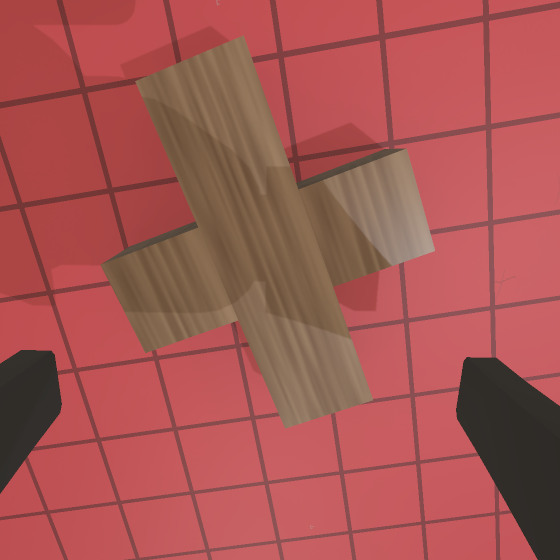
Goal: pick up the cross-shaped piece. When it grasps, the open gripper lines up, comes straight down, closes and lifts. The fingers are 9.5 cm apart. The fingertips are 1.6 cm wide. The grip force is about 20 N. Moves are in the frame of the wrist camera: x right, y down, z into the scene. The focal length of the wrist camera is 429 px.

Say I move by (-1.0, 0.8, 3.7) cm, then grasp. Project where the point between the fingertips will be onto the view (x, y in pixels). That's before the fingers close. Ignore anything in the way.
(235, 381)

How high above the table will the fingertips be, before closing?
0.7 cm

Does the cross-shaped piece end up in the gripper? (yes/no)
yes

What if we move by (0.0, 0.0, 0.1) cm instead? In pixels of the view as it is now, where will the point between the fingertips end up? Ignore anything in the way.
(259, 381)

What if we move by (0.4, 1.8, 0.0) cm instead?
(275, 457)

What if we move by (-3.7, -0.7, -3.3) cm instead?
(21, 387)
